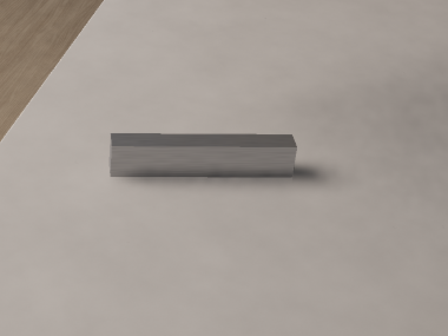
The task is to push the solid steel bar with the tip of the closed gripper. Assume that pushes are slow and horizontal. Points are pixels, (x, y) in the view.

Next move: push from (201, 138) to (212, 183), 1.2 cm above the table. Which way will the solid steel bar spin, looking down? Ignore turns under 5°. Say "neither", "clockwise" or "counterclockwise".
clockwise
